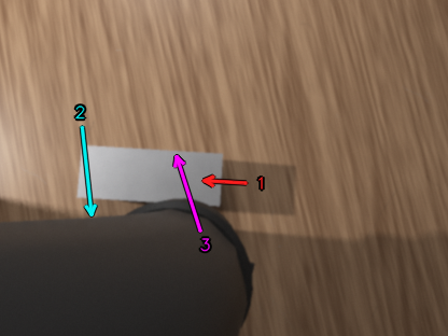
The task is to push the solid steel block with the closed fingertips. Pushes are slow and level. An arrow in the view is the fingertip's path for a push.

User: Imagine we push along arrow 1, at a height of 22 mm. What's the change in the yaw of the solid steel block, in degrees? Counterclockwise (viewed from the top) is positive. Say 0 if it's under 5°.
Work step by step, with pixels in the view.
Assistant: The push goes from [245, 183] to [204, 180].
In the view, it goes mostly left.
The center of mass is at [155, 176].
The push's line passes through the center of mass.
Pushing left, through the center of mass, slides it with almost no turn.
Answer: 0
